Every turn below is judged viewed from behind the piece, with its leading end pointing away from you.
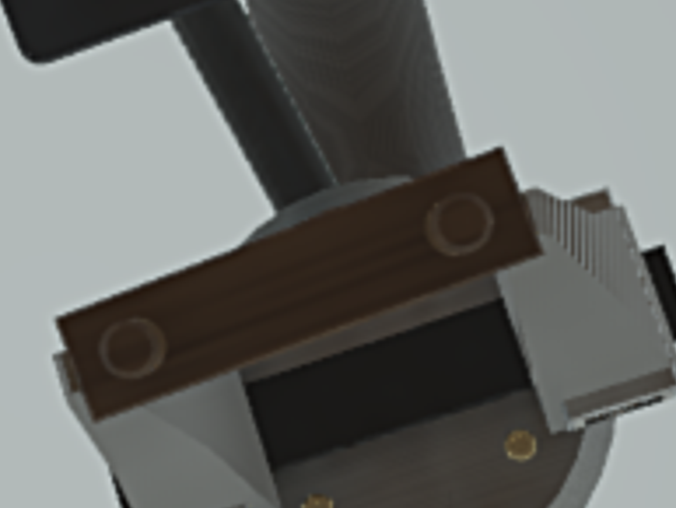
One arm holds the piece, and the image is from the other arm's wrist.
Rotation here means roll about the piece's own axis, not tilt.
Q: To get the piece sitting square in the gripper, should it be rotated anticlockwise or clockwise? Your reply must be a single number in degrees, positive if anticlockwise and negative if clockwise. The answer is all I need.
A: 2

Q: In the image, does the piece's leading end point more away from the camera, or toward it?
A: toward
